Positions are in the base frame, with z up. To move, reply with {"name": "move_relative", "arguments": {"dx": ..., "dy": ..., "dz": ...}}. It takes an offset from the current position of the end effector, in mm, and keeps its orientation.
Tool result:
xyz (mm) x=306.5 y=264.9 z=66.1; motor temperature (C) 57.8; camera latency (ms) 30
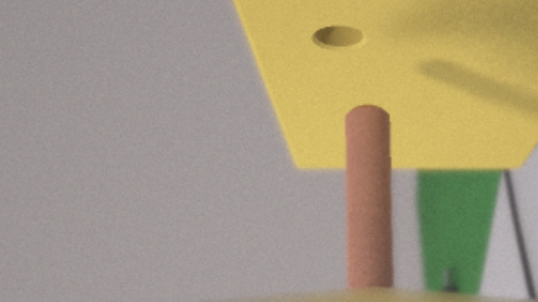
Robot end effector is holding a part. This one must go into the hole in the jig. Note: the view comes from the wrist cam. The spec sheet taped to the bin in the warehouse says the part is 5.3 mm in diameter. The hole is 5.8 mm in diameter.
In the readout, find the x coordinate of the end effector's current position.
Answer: 306.5
